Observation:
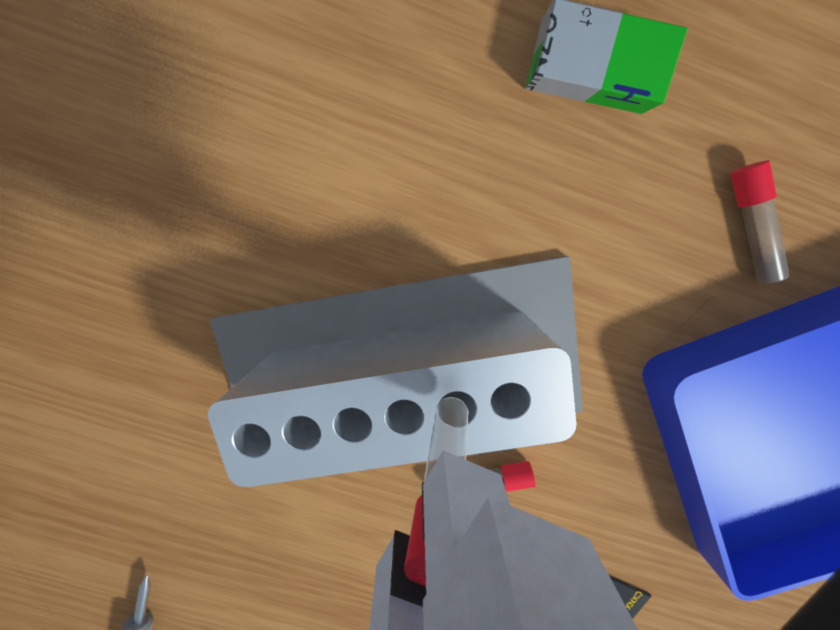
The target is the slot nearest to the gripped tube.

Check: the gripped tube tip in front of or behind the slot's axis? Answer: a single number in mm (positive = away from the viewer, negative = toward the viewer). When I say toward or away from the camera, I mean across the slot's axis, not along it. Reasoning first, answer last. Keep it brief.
Leading end at x=452, y=408, slot at x=457, y=409
Gap along the axis ≈ 7.6 mm
Pushed straight in, it lands at x=450, y=396
Its miss has a component of 13.4 px toward the viewer
Scale that way ≈ 2.96 px/mm
Offset = 13.4 / 2.96 = 4.5 mm
So: -4.5
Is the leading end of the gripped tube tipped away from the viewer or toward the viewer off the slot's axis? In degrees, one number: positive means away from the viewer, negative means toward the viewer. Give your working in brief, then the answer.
Leading end at x=452, y=408
10 mm back along its center line: x=449, y=434
If it were straight, that would be at x=454, y=427
The difference has a component of 6.8 px away from the viewer
At about 3.4 px/mm, that's 6.8 / 3.4 = 2.0 mm
Its tail end leans asin(2.0 / 10) = 12° that way, so its leading end points toward the viewer
So: -12
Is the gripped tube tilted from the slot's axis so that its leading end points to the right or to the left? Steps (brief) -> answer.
Leading end at x=452, y=408
10 mm back along its center line: x=449, y=434
If it were straight, that would be at x=454, y=427
The difference has a component of 6.4 px to the left
At about 3.79 px/mm, that's 6.4 / 3.79 = 1.7 mm
Its tail end leans asin(1.7 / 10) = 10° that way, so its leading end points to the right
So: Right
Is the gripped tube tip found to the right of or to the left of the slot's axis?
Left
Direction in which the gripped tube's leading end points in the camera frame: [0.15, -0.45, 0.88]
